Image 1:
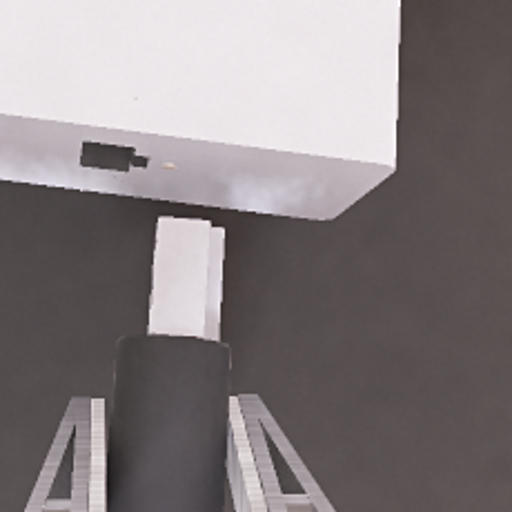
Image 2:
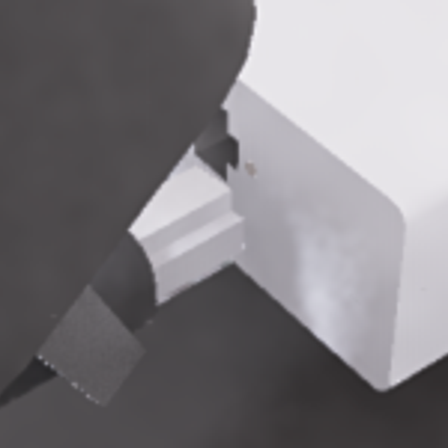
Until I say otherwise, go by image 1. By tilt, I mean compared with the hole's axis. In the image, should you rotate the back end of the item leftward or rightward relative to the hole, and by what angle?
Leftward, 2°

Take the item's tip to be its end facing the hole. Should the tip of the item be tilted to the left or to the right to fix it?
The tip should be tilted to the right.

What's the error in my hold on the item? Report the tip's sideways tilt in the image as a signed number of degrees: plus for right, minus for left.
-2°

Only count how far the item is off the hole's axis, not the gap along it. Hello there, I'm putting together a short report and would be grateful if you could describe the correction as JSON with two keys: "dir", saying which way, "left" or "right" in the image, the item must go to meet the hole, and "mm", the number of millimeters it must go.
{"dir": "left", "mm": 11}

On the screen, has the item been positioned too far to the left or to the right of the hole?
It has been positioned too far to the right.

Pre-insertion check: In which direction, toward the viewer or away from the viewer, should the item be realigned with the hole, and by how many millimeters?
Toward the viewer, 2 mm

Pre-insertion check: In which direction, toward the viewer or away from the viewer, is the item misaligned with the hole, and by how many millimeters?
Away from the viewer, 2 mm

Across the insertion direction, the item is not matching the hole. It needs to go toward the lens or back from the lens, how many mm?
Toward the lens, 2 mm.
